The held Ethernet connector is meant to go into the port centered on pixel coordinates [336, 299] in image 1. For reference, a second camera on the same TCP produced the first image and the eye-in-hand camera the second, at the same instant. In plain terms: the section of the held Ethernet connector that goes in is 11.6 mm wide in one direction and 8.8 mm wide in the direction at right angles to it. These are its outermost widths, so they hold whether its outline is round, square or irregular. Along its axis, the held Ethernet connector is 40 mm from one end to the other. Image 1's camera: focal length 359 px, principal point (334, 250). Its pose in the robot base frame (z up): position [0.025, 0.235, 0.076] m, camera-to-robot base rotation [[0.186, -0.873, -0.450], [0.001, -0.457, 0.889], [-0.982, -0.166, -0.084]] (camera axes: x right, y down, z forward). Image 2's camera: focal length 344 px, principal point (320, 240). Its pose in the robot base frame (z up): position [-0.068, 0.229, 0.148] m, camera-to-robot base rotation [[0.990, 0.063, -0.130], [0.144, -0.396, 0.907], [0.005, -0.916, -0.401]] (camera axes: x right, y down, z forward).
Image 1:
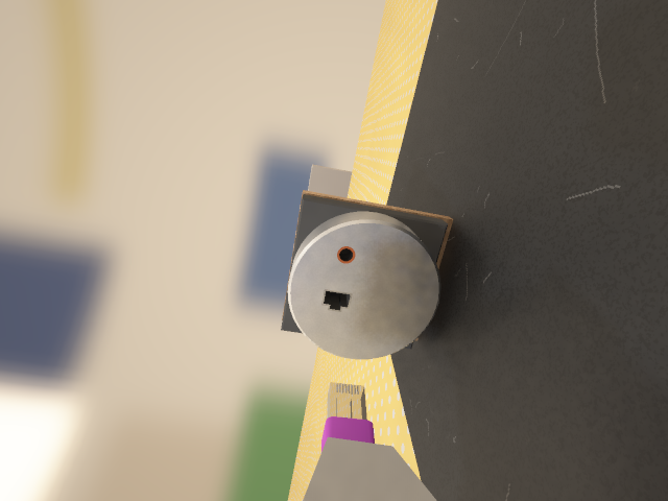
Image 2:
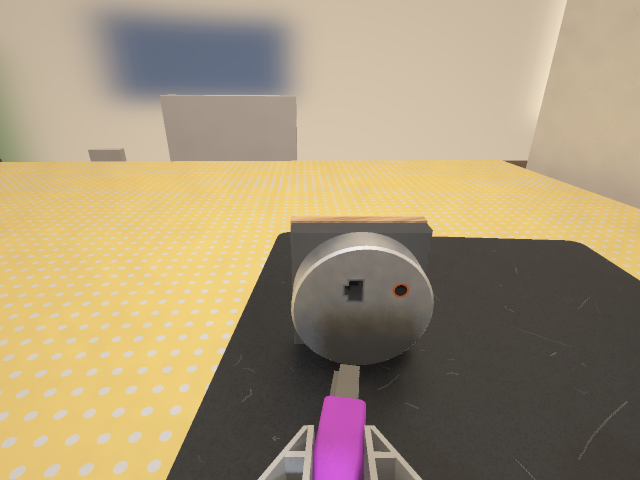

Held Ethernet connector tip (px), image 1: (345, 390)
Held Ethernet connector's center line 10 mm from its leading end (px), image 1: (346, 416)
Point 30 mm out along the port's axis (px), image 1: (339, 332)
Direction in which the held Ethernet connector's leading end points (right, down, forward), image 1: [0.01, -0.49, 0.87]
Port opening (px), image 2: (355, 290)
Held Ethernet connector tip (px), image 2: (349, 377)
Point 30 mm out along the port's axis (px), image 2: (363, 329)
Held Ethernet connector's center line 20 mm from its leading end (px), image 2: (343, 426)
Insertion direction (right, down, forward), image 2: [-0.01, -0.40, 0.92]
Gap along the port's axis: 53.3 mm
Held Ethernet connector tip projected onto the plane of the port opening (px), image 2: (339, 295)
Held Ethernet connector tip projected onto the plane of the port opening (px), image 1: (339, 314)

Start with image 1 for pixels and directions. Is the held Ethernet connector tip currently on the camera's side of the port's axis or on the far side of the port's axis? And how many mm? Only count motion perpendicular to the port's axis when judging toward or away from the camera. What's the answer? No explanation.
8.2 mm to the far side

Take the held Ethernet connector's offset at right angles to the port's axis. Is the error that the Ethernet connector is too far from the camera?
Yes

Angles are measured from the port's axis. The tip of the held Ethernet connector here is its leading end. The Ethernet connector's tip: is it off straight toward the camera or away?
Toward, by 11°.
